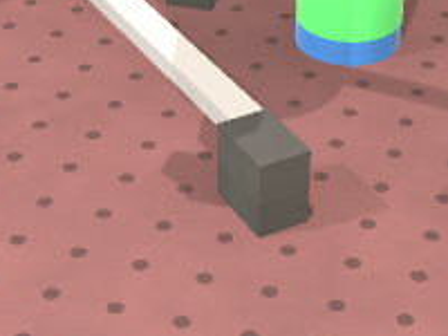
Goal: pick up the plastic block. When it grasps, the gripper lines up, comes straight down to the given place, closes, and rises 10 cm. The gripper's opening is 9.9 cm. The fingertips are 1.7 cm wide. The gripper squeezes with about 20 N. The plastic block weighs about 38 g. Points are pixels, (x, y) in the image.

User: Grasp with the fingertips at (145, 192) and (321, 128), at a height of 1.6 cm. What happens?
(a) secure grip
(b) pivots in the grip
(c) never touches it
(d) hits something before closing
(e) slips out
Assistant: a
